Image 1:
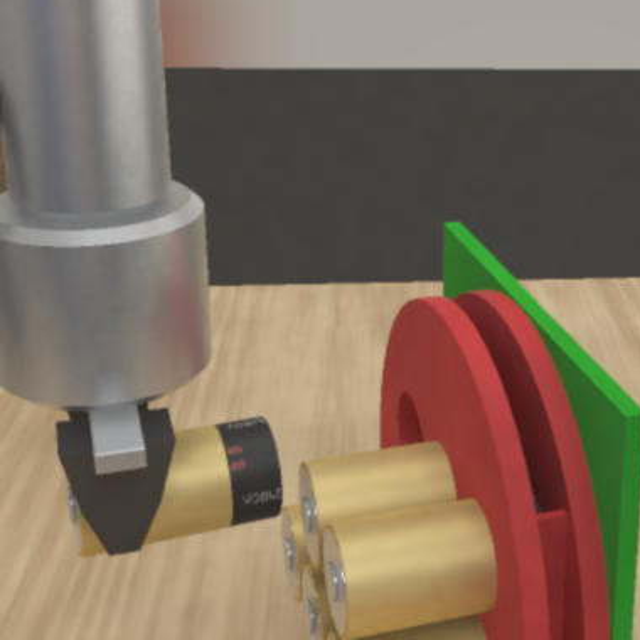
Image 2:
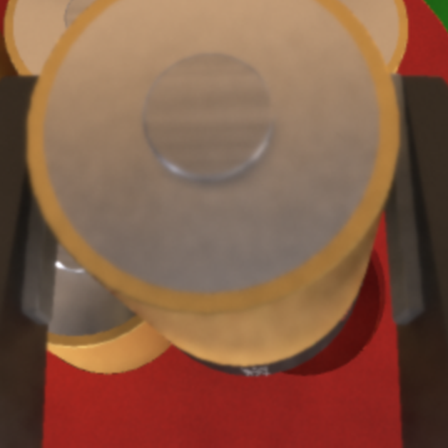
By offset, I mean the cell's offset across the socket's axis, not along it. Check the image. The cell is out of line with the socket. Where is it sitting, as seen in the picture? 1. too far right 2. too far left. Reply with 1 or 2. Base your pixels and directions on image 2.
2
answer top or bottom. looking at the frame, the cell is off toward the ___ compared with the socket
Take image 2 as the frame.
bottom
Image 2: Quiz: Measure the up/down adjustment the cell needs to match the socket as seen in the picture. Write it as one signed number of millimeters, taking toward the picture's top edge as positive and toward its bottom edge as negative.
+4 mm
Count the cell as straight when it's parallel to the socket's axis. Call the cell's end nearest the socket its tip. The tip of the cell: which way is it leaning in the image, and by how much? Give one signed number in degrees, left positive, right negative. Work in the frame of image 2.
-5°
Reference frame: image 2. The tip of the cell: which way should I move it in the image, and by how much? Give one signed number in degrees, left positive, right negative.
5°
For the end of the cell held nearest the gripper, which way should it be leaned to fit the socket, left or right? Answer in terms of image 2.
right
